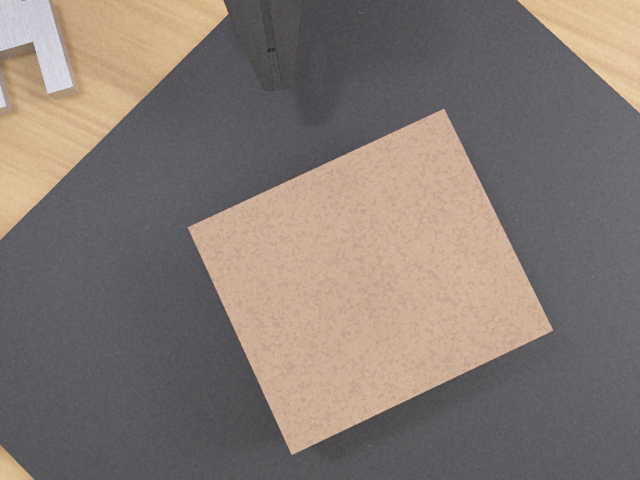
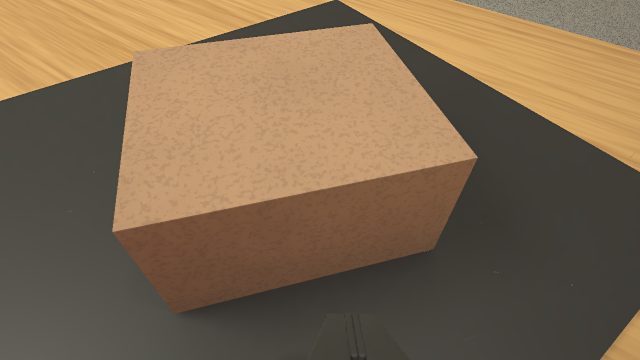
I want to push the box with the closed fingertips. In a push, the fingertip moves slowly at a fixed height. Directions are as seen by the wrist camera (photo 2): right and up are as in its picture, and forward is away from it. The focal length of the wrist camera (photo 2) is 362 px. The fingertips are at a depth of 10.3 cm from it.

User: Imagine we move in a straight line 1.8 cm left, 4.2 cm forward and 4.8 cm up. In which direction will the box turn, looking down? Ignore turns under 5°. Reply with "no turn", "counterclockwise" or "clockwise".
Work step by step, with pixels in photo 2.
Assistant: The push goes from (351, 321) to (296, 160).
In photo 2, it goes mostly up.
The center of mass is at (285, 151). Projected to the push's height, it's at (281, 110).
The push's line passes through the center of mass.
Pushing up, through the center of mass, slides it with almost no turn.
Answer: no turn

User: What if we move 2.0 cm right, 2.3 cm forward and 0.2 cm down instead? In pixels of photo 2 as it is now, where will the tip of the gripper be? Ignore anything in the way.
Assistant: (402, 301)

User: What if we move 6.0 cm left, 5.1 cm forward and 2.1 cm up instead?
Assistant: (199, 223)

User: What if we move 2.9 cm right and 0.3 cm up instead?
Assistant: (453, 311)

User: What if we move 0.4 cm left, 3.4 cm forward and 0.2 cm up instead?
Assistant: (332, 279)

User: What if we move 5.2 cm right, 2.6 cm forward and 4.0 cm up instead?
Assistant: (491, 179)
